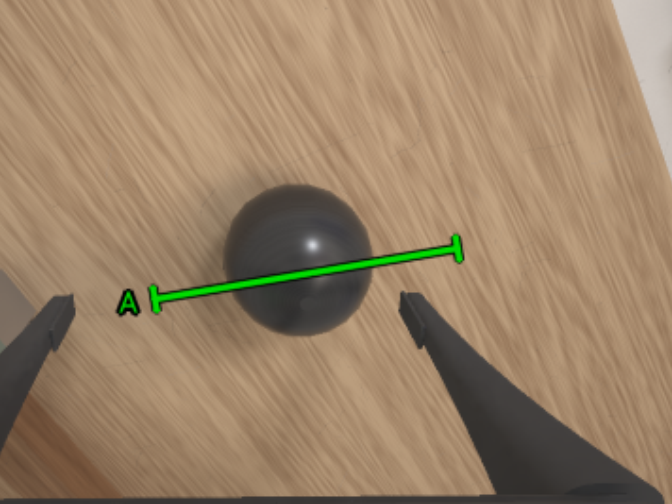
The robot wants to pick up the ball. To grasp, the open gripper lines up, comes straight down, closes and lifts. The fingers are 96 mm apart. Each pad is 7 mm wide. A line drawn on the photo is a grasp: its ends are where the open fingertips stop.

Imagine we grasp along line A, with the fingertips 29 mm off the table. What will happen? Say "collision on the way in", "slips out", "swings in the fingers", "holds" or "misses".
holds
